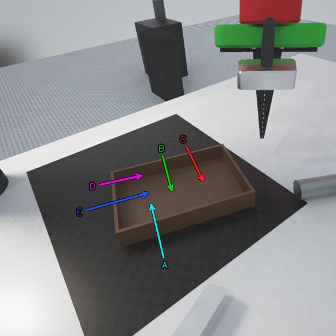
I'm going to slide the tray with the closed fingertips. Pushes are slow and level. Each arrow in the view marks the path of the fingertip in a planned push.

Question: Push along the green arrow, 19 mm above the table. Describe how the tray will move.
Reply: It slides, and turns counterclockwise by about 15° (seen from above).
